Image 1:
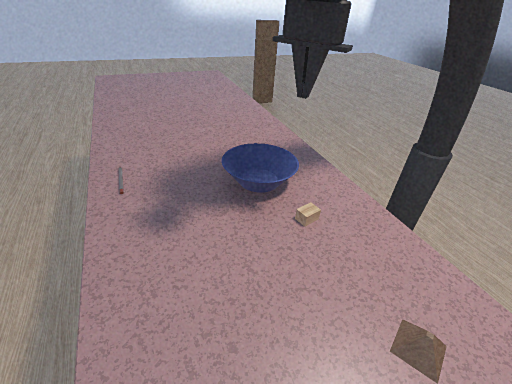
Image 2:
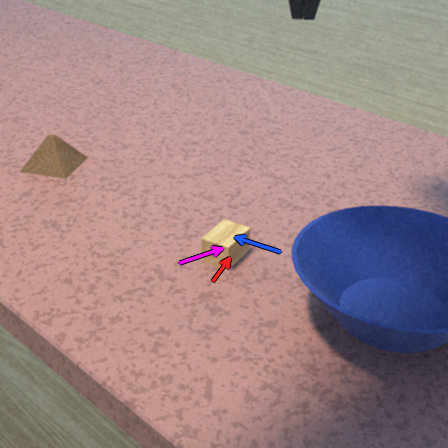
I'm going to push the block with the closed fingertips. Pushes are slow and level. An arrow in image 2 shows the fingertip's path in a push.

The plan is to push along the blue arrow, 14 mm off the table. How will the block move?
It slides, and turns counterclockwise by about 30° (seen from above).
